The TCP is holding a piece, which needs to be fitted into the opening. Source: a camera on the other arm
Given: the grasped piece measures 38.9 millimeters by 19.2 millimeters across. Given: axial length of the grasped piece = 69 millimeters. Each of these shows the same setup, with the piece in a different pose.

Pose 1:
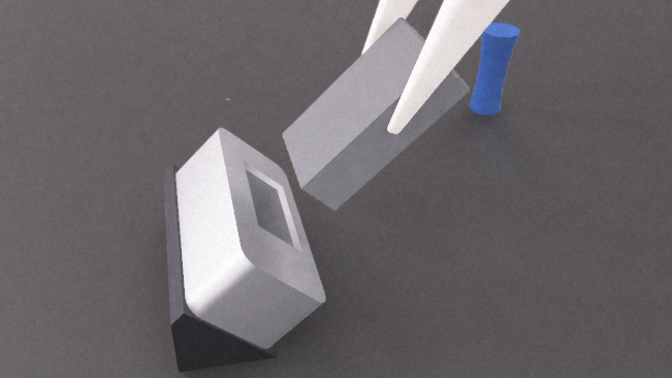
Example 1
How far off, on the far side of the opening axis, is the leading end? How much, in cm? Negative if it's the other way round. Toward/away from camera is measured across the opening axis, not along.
0.05

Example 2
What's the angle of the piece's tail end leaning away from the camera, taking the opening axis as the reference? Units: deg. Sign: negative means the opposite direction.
0
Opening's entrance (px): [271, 204]
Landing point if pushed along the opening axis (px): [271, 204]

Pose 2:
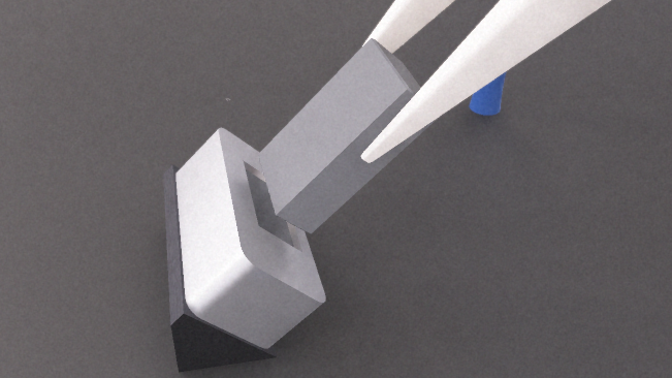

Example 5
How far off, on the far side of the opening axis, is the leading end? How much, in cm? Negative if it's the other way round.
-0.33

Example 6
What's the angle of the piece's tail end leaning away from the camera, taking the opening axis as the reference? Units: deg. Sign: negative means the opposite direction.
-2
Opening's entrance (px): [271, 204]
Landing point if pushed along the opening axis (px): [269, 206]

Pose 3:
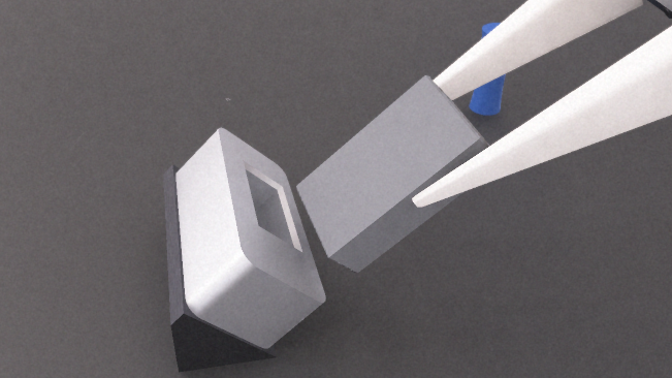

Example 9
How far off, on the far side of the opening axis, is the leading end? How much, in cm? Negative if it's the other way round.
-0.67

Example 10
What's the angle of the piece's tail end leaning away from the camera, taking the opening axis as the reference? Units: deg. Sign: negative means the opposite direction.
2
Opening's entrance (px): [271, 204]
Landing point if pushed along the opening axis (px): [303, 248]

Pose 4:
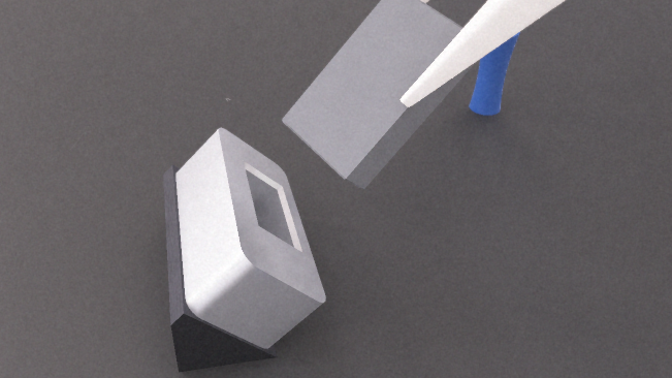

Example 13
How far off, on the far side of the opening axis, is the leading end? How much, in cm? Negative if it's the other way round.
-0.32

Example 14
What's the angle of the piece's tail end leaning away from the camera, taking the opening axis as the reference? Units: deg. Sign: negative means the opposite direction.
10
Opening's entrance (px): [271, 204]
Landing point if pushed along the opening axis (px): [268, 205]

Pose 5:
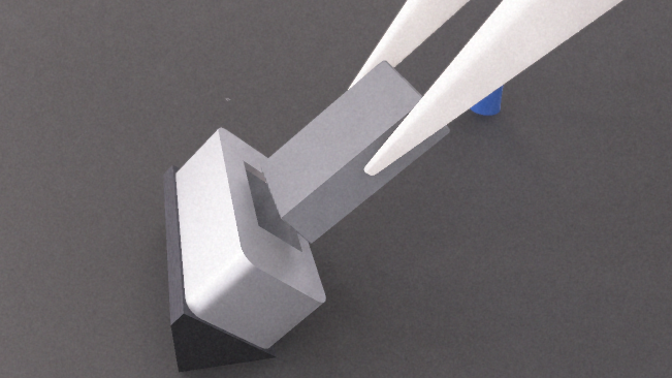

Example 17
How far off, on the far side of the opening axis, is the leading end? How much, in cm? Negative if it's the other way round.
-0.40

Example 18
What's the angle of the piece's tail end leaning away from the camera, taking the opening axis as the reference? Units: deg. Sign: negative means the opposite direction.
8
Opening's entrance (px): [271, 204]
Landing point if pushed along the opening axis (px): [274, 212]

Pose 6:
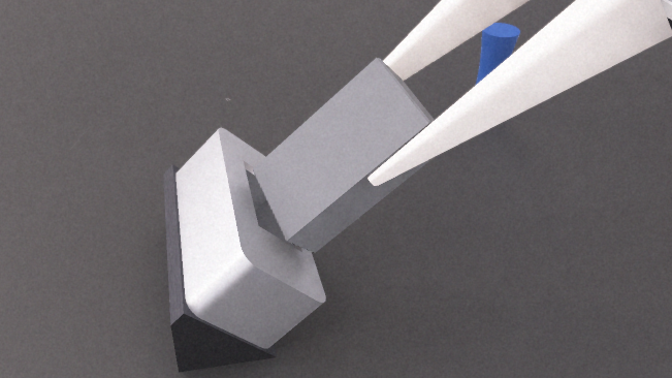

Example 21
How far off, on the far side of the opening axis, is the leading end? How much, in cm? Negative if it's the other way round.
-0.73

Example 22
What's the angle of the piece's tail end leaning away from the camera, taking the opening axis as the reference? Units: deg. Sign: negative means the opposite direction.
2
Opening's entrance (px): [271, 204]
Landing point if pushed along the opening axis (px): [274, 217]
